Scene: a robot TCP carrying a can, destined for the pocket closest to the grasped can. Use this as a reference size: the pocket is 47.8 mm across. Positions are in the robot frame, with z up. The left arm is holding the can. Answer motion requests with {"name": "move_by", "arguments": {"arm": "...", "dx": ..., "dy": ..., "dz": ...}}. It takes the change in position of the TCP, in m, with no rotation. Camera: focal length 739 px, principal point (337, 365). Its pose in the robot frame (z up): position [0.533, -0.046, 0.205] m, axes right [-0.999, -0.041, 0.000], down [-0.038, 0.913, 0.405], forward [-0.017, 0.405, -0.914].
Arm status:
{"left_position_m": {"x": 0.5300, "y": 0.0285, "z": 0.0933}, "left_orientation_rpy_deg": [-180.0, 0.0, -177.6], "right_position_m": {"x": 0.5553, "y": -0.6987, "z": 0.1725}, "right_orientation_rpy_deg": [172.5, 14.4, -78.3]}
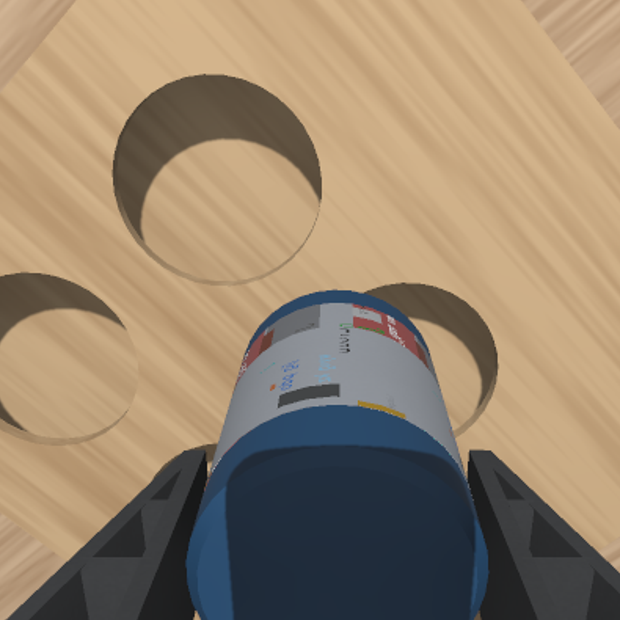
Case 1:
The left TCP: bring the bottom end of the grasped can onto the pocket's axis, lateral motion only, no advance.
{"name": "move_by", "arguments": {"arm": "left", "dx": -0.0170, "dy": 0.0021, "dz": 0.0000}}
